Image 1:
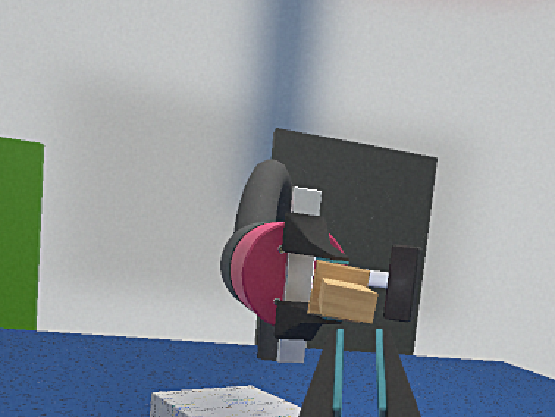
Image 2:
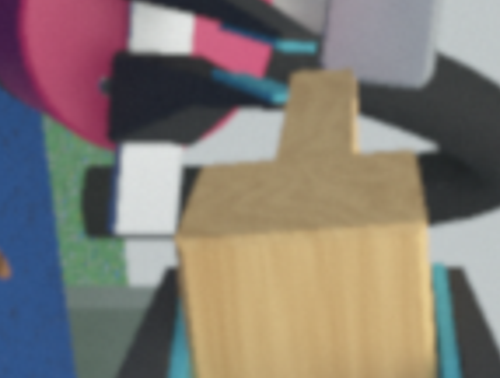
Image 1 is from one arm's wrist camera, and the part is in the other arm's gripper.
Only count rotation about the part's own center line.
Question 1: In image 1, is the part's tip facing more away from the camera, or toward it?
toward
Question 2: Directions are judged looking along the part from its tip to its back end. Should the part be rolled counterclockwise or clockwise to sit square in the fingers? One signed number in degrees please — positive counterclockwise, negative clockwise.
5
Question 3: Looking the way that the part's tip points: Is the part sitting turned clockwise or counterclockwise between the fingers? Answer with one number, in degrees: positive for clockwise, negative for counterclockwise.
-5
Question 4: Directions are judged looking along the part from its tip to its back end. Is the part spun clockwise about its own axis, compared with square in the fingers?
yes
